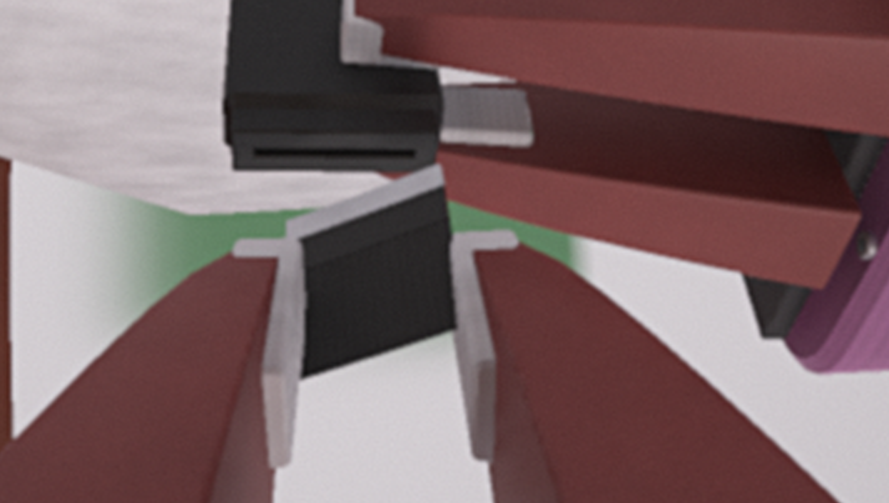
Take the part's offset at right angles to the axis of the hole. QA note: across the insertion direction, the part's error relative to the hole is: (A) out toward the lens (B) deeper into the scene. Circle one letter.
A

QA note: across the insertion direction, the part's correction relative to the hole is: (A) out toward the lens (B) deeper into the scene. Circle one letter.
B

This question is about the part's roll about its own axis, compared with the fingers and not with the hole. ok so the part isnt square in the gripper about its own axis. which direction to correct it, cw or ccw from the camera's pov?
cw

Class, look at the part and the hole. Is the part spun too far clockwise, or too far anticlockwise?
anticlockwise

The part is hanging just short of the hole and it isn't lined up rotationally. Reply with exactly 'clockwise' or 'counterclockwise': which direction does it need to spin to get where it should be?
clockwise

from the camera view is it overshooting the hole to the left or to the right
to the right
